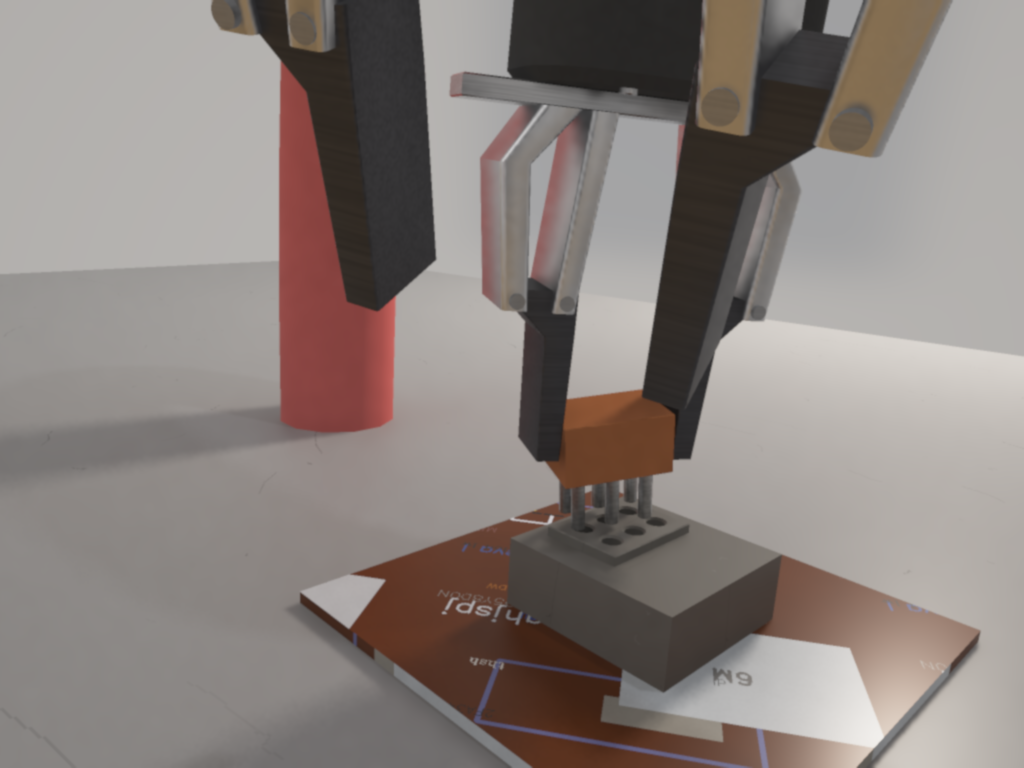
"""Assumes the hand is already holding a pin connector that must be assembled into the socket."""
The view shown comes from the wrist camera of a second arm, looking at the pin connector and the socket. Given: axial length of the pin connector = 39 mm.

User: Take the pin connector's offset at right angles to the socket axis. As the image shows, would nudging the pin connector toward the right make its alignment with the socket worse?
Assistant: No
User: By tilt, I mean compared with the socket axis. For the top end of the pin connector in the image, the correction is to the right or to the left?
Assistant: right
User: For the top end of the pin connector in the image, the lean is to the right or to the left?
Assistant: left
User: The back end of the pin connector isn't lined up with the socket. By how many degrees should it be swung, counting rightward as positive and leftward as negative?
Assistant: +4°
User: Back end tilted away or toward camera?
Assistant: toward
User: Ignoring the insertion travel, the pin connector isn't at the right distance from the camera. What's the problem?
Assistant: It's too far from the camera.
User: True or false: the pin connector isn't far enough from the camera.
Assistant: False
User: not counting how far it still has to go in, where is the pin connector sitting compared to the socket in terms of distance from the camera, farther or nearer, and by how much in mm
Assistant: farther, 3.3 mm
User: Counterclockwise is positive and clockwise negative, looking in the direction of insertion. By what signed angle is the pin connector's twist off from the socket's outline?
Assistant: -28°
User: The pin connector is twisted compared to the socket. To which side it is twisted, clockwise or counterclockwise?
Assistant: Clockwise
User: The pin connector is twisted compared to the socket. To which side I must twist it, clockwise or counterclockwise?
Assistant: Counterclockwise
